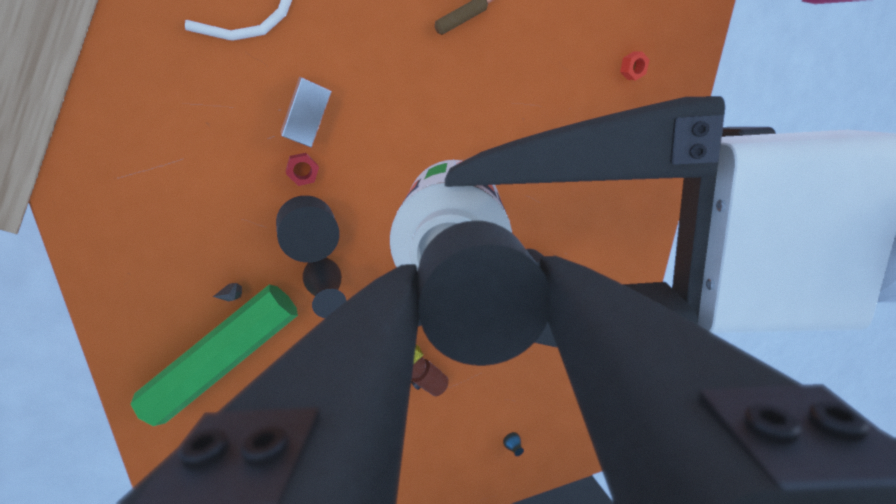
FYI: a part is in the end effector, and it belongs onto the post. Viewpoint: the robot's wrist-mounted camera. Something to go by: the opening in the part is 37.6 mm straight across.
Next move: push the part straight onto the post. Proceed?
No. Swing the part's tail end 6° left, pivoting on its leading end. Shift the part 9 mm left and 4 mm to the far side. Then slide it straight on.
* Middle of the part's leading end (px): x=473, y=274
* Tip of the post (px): x=450, y=254
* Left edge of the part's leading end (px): x=417, y=276
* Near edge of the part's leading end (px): x=474, y=220
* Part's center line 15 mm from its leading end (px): x=479, y=291
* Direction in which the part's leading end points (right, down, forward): [-0.08, -0.33, 0.94]
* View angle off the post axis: 20°
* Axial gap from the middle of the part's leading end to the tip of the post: 32 mm
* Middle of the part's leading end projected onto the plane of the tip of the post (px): x=471, y=246
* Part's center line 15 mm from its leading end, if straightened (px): x=475, y=291
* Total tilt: 6°
